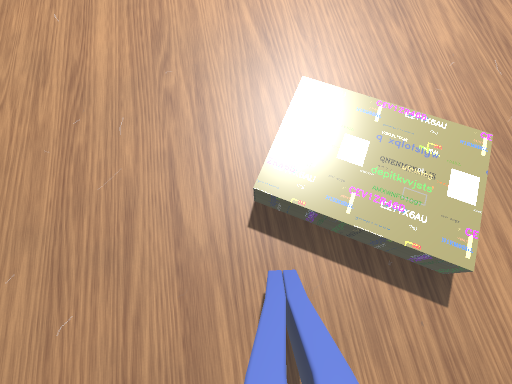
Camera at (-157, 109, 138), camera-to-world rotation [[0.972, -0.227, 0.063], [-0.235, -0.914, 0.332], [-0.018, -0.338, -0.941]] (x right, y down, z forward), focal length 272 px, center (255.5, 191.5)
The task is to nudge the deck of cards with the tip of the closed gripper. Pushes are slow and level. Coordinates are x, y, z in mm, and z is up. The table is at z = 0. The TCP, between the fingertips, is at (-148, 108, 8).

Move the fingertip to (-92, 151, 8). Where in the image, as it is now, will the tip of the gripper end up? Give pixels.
(364, 174)

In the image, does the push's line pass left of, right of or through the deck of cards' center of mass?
Through it

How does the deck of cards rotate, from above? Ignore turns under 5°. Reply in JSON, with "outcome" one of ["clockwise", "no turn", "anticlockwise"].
{"outcome": "no turn"}
